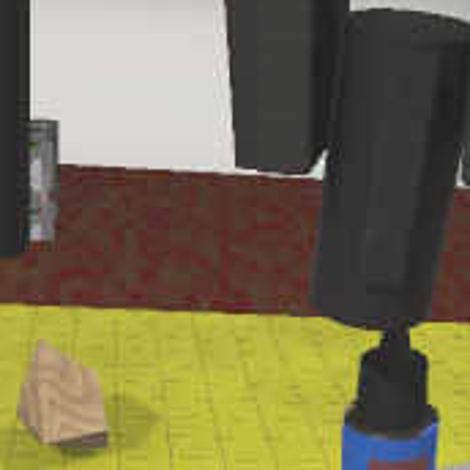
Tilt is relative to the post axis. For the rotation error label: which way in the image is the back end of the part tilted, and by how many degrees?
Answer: Right, 5.9°

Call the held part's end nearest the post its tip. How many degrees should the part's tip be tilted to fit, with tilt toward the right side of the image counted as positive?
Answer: 5.9°

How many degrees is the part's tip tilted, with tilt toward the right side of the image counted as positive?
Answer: -5.9°

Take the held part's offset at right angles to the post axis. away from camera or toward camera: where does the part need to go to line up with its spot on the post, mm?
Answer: away from camera, 15.6 mm

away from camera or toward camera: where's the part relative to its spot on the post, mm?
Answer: toward camera, 15.6 mm

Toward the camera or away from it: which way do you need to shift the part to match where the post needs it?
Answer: Away

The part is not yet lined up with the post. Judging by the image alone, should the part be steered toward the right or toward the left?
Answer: Toward the right
